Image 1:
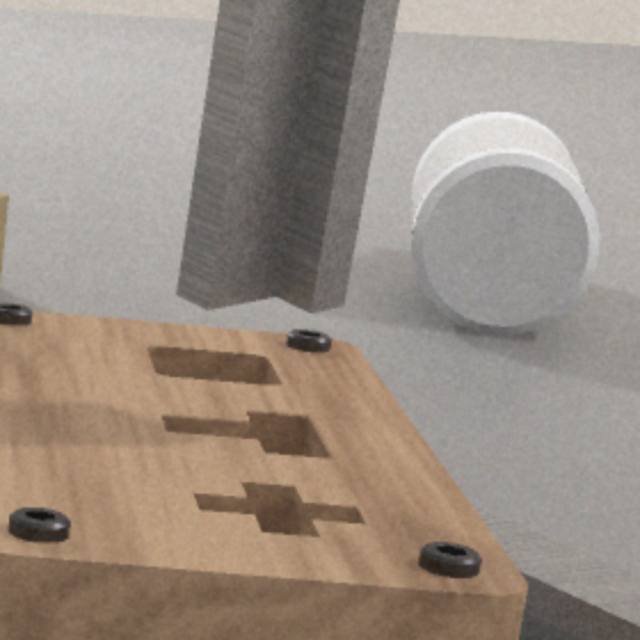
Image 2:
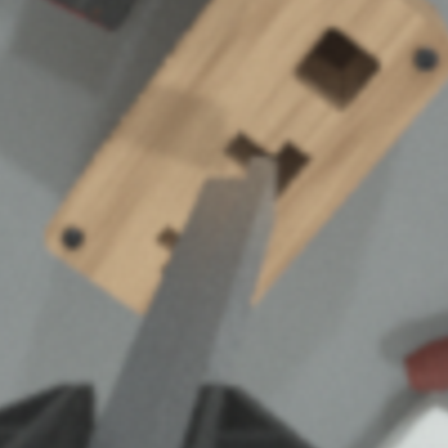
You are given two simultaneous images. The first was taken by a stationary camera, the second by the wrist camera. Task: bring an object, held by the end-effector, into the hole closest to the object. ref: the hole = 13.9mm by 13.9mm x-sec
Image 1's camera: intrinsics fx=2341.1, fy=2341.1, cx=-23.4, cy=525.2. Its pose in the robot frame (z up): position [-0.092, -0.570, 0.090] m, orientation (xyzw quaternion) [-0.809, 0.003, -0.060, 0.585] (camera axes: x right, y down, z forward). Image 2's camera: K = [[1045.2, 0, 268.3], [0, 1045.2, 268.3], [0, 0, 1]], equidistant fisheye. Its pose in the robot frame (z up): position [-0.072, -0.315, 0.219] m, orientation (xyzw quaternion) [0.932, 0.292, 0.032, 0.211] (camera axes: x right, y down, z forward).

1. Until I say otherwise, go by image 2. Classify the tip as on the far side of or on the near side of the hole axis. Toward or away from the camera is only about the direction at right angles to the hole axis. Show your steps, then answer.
Image 2: tip at (240, 188), hole at (259, 164)
Image 1: tip at (243, 292), hole at (242, 429)
Let g be the gap along the axis, d the offset away from image 2's camera, and s the offset to the right in image 2
s ≈ -2.3 mm
In image 2 it looks 4.8 mm out along the axis: 0.33 g + 0.95 d + 0.02 s = 4.8
In image 1 it looks 11.6 mm out along the axis: 0.97 g - 0.21 d + 0.14 s = 11.6
Solving: g = 12.5 mm, d = 0.8 mm
Answer: Far side

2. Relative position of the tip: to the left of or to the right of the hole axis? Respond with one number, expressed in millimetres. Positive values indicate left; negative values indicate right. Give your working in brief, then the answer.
Tip at (240, 188), hole at (259, 164)
Gap along the axis ≈ 12.5 mm
Pushed straight in, it lands at (246, 165)
Its miss has a component of 12.4 px left
Scale that way ≈ 5.41 px/mm
Offset = 12.4 / 5.41 = 2.3 mm
Answer: +2.3

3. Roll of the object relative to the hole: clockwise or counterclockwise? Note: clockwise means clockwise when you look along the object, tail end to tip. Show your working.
Across its tip, its midline runs from (206, 186) to (275, 190)
Matched to the hole, that would run from (212, 167) to (268, 208)
So it's rolled about 37° counterclockwise
Answer: Counterclockwise

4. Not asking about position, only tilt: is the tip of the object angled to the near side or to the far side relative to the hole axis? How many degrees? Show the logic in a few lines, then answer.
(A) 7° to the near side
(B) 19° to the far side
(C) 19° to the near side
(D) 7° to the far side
Tip at (240, 188)
50 mm back along its center line: (178, 355)
If it were straight, that would be at (207, 319)
The difference has a component of 43.1 px to the far side
At about 6.63 px/mm, that's 43.1 / 6.63 = 6.5 mm
Its tail end leans asin(6.5 / 50) = 7° that way, so its tip points to the near side
Answer: A

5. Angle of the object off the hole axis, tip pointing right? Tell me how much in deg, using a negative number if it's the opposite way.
+3

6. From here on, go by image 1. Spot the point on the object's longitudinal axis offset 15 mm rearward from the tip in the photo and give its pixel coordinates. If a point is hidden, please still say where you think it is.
(271, 122)

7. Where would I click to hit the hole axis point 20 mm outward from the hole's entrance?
(273, 204)

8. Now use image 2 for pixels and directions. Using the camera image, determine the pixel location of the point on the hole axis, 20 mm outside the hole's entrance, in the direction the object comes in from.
(251, 202)

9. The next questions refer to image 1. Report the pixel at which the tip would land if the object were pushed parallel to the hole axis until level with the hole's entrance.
(225, 432)
